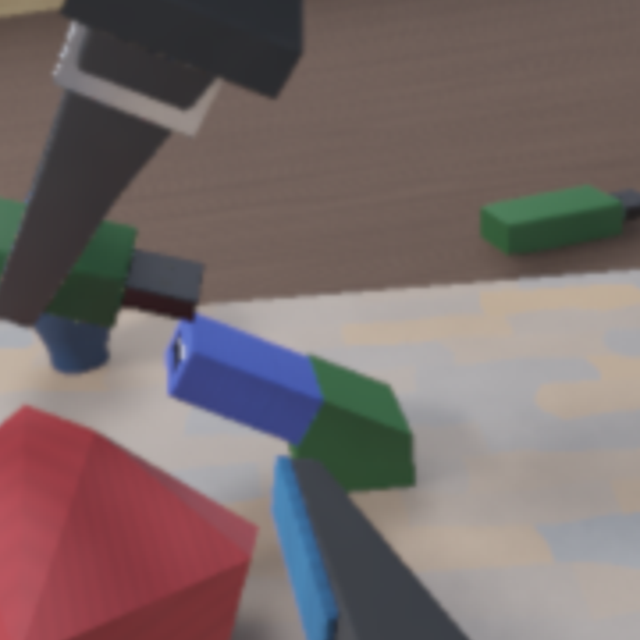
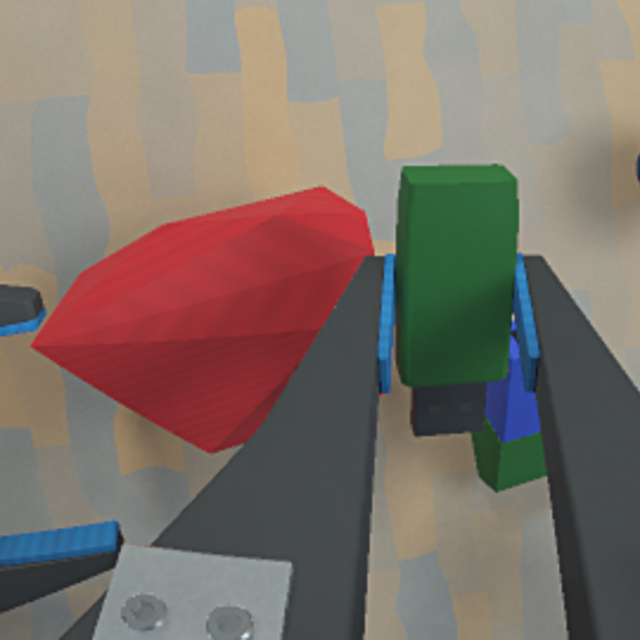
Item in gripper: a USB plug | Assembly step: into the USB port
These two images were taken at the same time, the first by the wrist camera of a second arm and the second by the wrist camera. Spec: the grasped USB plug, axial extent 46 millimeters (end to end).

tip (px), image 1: (199, 293)
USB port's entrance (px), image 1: (177, 351)
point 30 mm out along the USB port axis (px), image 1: (37, 297)
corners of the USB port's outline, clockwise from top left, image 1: (180, 327), (183, 356), (173, 376), (171, 346)
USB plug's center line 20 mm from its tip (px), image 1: (79, 266)
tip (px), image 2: (446, 427)
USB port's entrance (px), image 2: (539, 330)
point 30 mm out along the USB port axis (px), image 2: (551, 215)
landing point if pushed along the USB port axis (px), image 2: (445, 459)
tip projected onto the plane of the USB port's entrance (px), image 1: (248, 312)
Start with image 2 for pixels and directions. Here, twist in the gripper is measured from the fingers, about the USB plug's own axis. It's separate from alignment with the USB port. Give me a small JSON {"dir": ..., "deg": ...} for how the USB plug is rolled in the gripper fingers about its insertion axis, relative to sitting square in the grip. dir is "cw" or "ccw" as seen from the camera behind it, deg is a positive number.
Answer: {"dir": "ccw", "deg": 10}
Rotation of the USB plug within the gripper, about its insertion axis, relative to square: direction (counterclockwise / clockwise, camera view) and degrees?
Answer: counterclockwise, 10°
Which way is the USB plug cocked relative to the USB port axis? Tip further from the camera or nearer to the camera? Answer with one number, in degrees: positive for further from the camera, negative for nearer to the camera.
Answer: -14
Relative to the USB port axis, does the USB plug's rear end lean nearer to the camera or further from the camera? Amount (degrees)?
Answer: 14 deg further
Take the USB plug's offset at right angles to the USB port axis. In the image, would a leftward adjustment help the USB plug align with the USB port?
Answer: No
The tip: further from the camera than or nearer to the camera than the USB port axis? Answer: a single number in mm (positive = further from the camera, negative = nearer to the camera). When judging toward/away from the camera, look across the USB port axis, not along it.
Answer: -37.6
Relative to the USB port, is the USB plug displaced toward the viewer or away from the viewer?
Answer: Toward the viewer
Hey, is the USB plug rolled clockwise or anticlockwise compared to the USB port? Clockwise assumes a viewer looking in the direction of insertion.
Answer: clockwise
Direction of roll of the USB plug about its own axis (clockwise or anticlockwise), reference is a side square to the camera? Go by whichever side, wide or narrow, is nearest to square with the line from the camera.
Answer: anticlockwise
